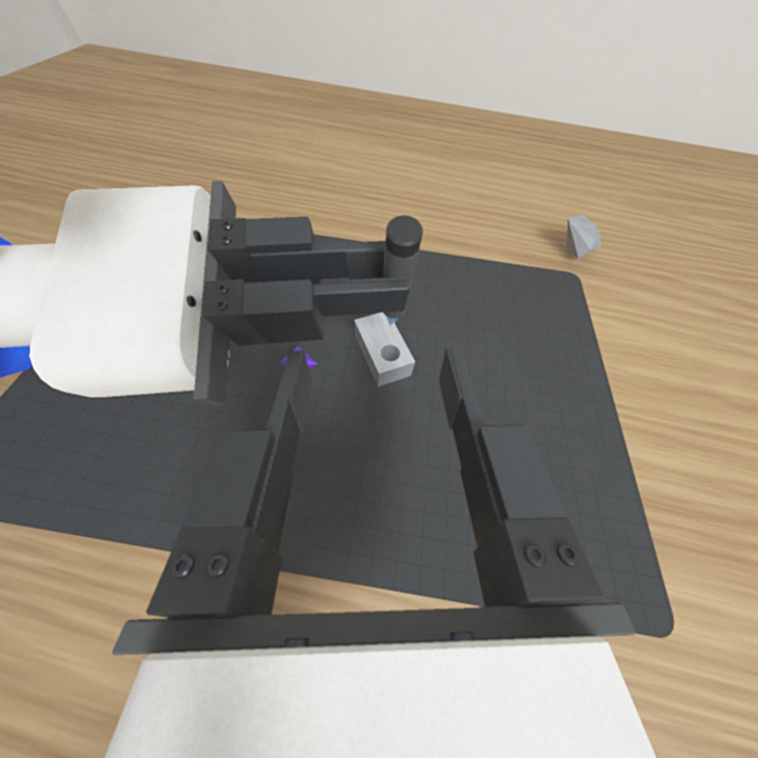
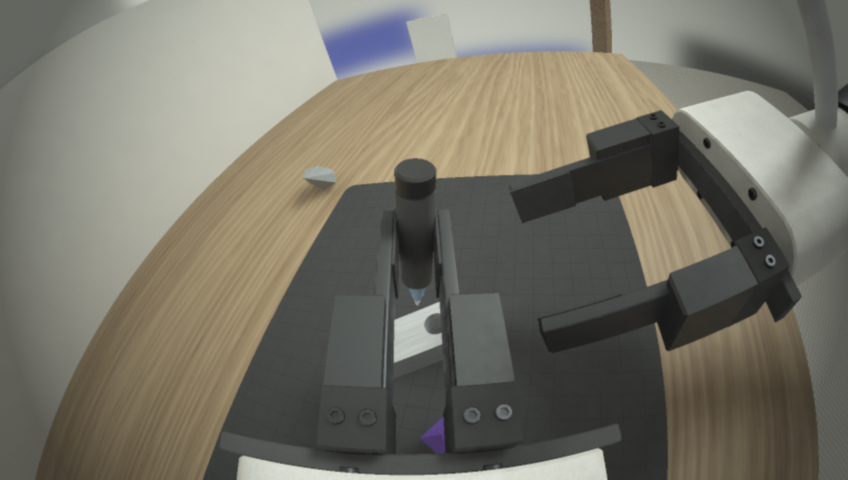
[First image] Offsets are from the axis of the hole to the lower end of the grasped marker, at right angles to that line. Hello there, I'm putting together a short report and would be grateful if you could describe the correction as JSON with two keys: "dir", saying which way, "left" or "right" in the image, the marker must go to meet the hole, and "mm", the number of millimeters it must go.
{"dir": "right", "mm": 2.6}
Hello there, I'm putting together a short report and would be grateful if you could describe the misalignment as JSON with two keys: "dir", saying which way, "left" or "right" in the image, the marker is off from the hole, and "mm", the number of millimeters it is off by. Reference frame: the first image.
{"dir": "left", "mm": 2.6}
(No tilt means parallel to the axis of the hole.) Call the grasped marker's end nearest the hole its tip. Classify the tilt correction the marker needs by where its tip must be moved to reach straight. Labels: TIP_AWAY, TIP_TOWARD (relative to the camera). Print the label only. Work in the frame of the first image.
TIP_TOWARD
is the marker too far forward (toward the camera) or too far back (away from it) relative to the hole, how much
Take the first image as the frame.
too far back, 5.1 mm
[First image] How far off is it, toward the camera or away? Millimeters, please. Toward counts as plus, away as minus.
-5.1 mm
